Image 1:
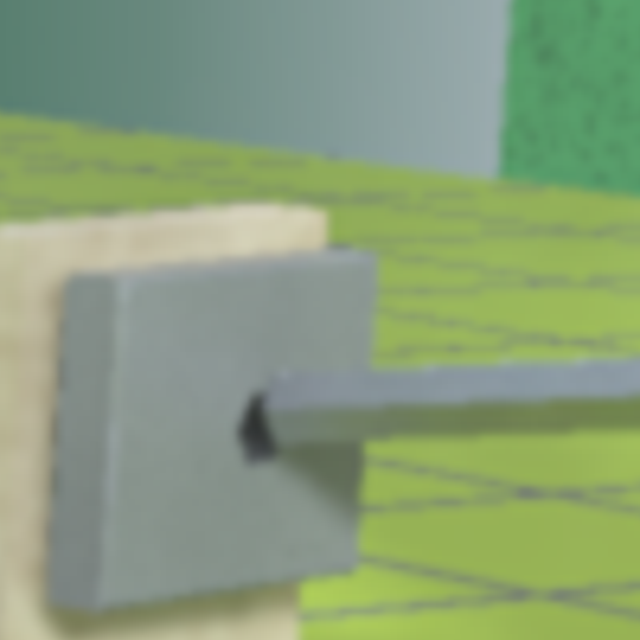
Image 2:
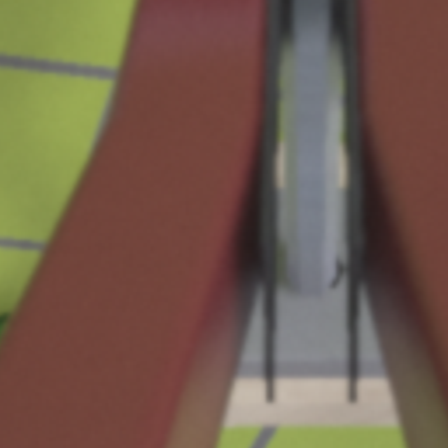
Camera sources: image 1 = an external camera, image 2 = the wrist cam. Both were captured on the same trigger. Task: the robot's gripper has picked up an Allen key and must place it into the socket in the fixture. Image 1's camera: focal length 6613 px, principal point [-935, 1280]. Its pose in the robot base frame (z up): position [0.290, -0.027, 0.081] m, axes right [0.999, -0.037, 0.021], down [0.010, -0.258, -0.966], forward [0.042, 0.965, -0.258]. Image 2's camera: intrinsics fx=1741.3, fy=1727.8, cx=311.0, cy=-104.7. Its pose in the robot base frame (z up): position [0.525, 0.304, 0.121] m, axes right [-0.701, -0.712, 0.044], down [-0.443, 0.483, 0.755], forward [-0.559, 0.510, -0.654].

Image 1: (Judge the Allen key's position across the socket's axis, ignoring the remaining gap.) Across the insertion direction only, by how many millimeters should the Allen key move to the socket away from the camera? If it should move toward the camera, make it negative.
-1.0 mm

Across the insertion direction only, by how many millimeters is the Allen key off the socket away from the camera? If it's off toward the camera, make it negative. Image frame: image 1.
+1.0 mm

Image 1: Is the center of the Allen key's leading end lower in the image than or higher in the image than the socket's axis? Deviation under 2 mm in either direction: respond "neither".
neither

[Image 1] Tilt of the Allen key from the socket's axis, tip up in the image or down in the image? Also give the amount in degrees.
8 degrees down

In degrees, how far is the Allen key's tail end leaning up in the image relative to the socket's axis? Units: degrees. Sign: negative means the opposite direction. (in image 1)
8

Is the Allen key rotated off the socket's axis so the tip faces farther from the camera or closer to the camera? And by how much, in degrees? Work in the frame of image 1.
4 degrees closer

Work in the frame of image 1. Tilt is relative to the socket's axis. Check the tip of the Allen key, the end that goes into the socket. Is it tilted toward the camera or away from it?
Toward the camera
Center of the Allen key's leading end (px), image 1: [281, 408]
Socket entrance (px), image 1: [262, 428]
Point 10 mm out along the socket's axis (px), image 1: [380, 444]
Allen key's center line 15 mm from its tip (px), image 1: [471, 400]
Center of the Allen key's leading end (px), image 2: [311, 277]
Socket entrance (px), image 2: [321, 269]
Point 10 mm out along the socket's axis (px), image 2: [329, 225]
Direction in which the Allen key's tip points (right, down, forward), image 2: [0.00, 0.55, 0.84]
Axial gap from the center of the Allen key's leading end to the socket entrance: 0.5 mm
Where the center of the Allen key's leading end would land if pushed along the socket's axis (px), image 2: [311, 279]
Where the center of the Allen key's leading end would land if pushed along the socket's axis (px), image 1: [274, 407]
